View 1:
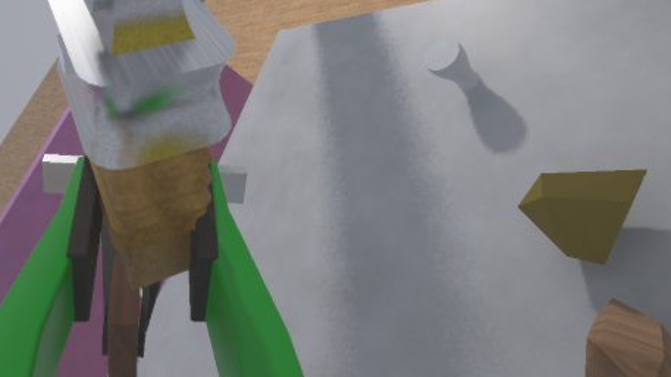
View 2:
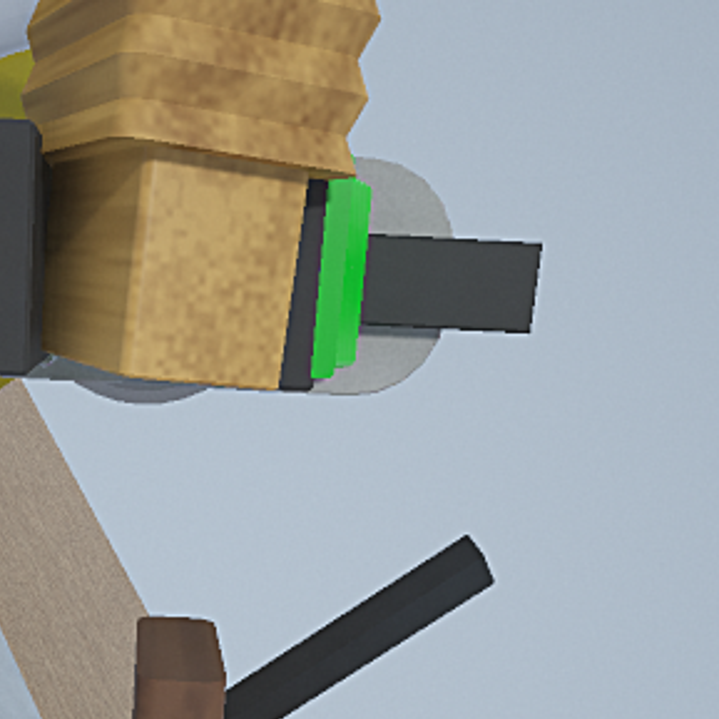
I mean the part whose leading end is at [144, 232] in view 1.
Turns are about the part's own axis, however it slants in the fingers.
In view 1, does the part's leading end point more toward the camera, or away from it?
Away

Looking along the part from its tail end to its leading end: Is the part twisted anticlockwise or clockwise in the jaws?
Anticlockwise

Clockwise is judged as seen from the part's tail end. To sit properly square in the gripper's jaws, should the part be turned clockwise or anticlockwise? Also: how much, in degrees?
Clockwise, 20°
